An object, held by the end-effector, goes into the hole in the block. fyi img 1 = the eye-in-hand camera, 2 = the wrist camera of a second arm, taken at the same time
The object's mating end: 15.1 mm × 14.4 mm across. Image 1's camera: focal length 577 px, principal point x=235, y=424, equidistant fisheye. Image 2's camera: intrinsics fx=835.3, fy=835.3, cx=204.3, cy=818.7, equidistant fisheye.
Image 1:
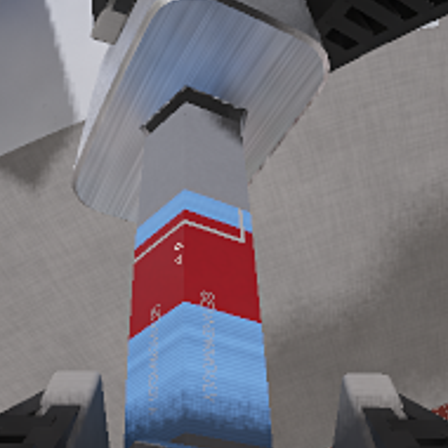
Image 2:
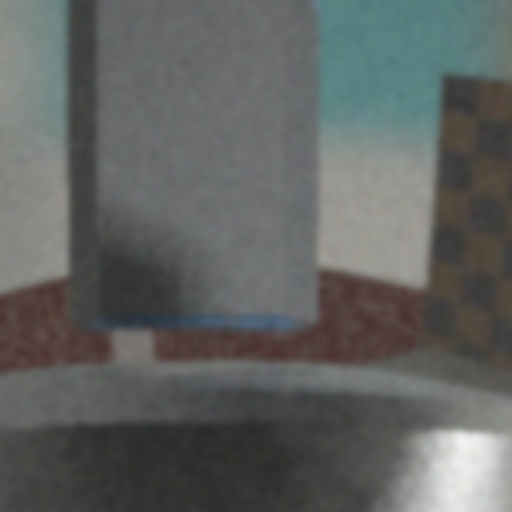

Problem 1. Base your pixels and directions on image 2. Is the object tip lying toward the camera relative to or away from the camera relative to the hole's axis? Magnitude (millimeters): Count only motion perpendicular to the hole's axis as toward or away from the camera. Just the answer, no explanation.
0.0 mm
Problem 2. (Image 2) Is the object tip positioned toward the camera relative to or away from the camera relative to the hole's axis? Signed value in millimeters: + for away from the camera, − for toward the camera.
0.0
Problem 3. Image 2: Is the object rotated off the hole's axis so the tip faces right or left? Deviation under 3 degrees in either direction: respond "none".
none
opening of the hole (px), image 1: x=196, y=132
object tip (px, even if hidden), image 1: x=195, y=140
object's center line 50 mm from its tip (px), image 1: x=199, y=418
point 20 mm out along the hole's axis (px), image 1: x=196, y=211
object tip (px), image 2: x=192, y=328
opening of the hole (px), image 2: x=189, y=370
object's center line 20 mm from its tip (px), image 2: x=192, y=22
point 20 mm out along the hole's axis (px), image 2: x=188, y=58
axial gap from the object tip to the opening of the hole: 2.6 mm
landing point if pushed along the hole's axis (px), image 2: x=192, y=370
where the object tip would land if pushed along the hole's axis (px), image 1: x=195, y=131
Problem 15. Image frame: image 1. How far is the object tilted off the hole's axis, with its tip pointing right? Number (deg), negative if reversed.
0
